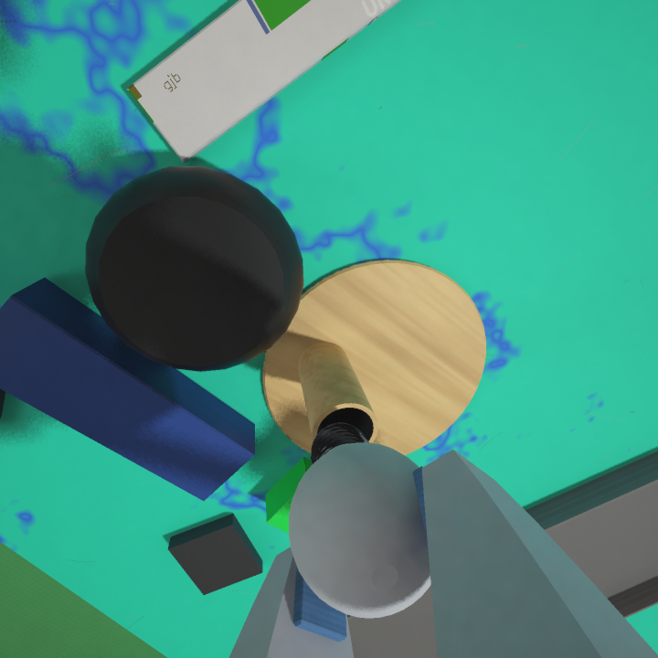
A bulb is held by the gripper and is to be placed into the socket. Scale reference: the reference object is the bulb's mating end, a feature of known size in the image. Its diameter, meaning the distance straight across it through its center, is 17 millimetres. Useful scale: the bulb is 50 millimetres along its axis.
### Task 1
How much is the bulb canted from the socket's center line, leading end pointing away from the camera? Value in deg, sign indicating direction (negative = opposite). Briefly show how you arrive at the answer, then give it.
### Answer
If it were straight, the bulb would be seen about 42° from end-on
It's seen about 23° from end-on
Its back end leans 42 - 23 = 19° nearer to the camera, so its leading end points further from the camera
Answer: 19

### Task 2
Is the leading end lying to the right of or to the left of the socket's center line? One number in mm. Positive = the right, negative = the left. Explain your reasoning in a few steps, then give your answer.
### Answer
Leading end at (339, 449), socket at (345, 431)
Gap along the axis ≈ 9.2 mm
Pushed straight in, it lands at (333, 429)
Its miss has a component of 10.9 px to the left
Scale that way ≈ 3.24 px/mm
Offset = 10.9 / 3.24 = 3.4 mm
Answer: -3.4

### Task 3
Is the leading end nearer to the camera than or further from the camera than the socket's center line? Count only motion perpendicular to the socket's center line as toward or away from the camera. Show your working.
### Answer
Leading end at (339, 449), socket at (345, 431)
Gap along the axis ≈ 9.2 mm
Pushed straight in, it lands at (333, 429)
Its miss has a component of 5.7 px nearer to the camera
Scale that way ≈ 2.57 px/mm
Offset = 5.7 / 2.57 = 2.2 mm
Answer: Nearer

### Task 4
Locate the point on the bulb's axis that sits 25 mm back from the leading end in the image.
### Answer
(355, 494)

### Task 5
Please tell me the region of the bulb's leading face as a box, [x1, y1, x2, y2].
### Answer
[312, 423, 365, 475]

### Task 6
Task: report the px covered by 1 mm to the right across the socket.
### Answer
3.2

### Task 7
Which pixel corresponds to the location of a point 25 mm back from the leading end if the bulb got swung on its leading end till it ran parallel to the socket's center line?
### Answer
(361, 524)
